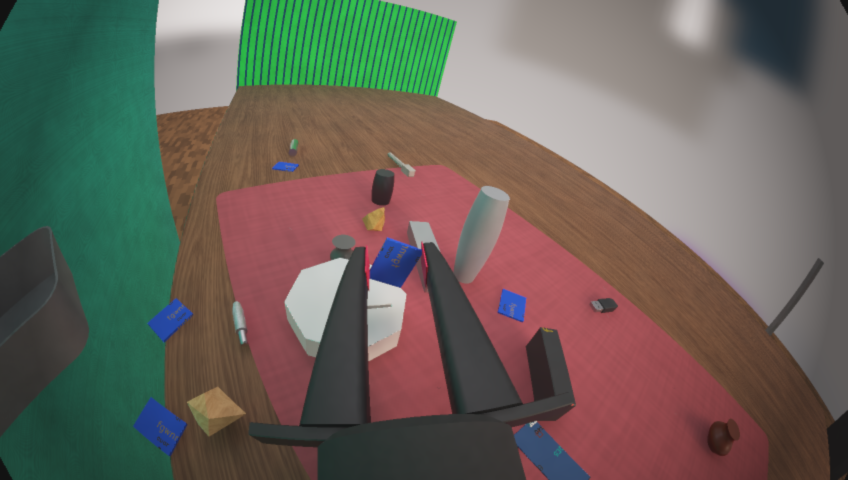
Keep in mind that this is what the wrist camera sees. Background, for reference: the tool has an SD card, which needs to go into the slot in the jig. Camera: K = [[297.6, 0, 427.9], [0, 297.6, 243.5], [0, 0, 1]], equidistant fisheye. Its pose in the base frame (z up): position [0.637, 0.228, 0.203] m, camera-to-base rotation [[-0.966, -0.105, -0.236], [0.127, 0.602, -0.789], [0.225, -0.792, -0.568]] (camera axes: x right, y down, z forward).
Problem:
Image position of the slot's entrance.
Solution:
[374, 306]
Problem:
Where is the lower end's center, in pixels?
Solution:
[383, 282]
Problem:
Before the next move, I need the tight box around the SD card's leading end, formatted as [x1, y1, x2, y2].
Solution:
[366, 275, 400, 288]
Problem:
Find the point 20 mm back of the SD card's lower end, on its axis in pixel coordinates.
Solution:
[396, 259]
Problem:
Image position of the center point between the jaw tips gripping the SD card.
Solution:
[394, 253]
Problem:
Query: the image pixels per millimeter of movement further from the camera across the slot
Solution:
1.1
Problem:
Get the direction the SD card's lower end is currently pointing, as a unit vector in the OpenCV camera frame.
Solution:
[-0.48, 0.76, 0.44]
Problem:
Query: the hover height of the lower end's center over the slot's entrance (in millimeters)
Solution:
18.4
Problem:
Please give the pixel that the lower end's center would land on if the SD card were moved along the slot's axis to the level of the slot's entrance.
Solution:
[380, 301]
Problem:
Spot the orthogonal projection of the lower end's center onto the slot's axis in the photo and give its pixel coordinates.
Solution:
[377, 287]
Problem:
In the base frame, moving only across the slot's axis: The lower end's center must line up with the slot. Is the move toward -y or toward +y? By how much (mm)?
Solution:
5.2 mm +y
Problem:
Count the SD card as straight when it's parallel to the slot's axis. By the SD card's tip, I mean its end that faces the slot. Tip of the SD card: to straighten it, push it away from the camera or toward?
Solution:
Away
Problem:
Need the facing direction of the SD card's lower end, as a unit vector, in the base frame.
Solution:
[0.28, 0.05, -0.96]
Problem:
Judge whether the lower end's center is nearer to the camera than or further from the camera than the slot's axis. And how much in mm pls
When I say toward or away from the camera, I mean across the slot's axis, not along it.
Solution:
5.7 mm further
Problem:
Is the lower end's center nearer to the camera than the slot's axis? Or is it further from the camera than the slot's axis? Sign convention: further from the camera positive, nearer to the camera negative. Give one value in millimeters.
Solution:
+5.7
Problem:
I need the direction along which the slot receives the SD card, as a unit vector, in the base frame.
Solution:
[0.00, 0.00, -1.00]
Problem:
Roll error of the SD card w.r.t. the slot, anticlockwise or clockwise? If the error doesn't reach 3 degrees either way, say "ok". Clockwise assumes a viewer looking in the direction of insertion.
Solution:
clockwise
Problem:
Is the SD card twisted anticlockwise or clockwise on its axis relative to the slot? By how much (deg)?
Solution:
11 degrees clockwise
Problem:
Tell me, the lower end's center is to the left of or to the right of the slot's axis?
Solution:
right
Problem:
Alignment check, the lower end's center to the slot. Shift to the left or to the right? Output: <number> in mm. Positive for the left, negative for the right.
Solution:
+3.4
